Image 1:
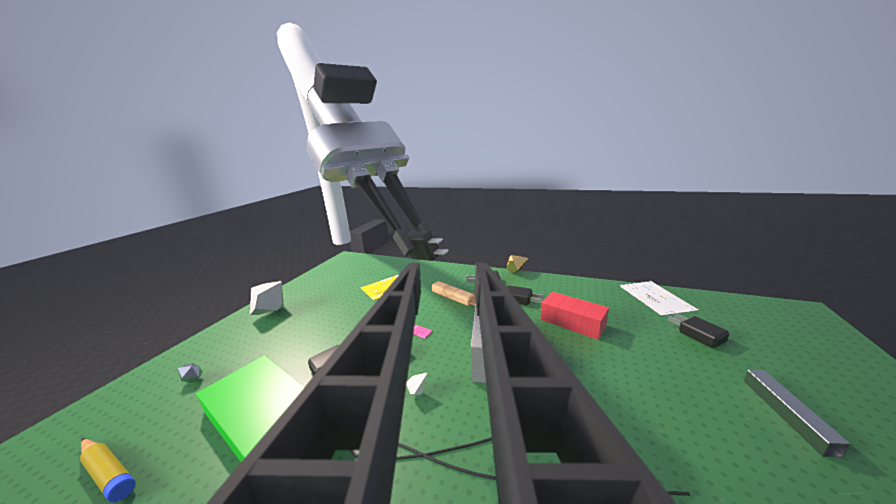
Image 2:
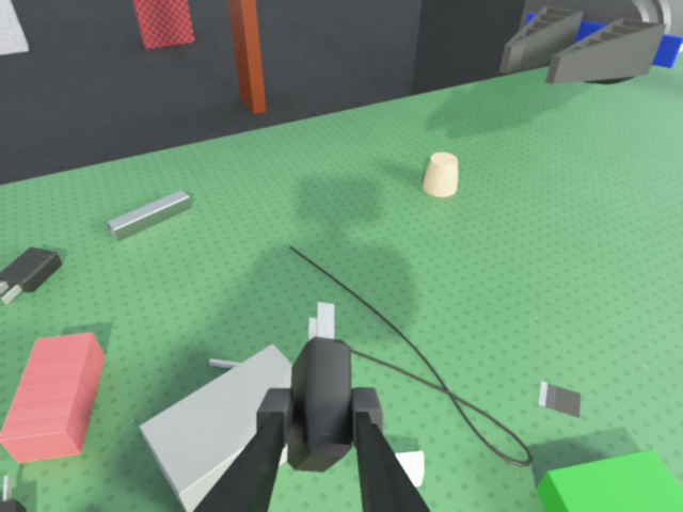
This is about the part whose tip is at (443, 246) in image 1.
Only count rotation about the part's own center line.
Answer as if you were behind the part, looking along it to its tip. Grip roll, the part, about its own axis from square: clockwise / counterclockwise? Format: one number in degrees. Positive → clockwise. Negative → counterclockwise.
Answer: 17
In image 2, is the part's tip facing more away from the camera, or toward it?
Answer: away
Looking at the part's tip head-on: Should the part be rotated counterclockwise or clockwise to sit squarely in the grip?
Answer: clockwise
